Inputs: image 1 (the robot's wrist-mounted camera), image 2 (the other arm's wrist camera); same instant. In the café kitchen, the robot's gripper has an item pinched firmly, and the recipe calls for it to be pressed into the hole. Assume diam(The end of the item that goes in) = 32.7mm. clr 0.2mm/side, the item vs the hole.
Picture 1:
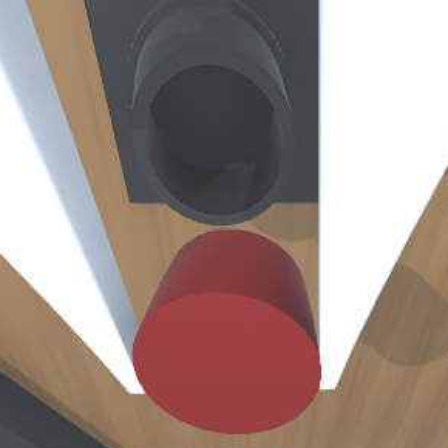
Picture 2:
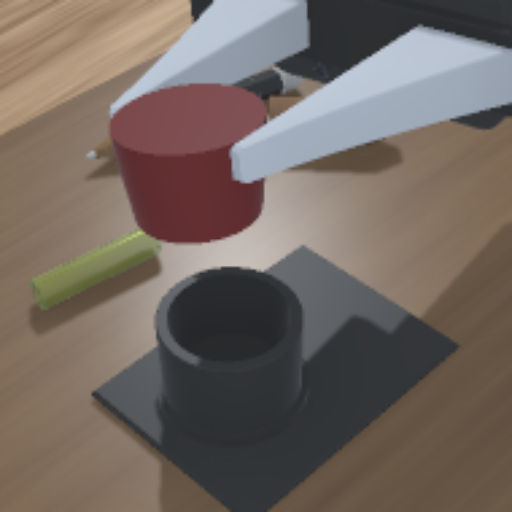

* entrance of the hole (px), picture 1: [216, 148]
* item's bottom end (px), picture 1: [237, 297]
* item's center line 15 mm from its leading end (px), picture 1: [232, 343]
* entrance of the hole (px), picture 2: [229, 316]
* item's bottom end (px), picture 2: [198, 208]
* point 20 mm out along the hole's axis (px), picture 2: [226, 259]
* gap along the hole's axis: 43.4 mm
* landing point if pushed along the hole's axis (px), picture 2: [207, 338]
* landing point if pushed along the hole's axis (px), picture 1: [226, 189]

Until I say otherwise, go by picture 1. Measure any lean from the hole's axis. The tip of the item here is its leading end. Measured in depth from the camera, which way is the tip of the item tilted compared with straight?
Away from the camera

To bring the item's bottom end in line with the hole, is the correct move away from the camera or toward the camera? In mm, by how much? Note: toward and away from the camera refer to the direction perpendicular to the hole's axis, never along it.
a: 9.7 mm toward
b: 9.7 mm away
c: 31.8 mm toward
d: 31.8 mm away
a

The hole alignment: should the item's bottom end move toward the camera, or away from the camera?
toward

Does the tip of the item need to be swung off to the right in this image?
No.

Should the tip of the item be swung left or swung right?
It should be swung left.
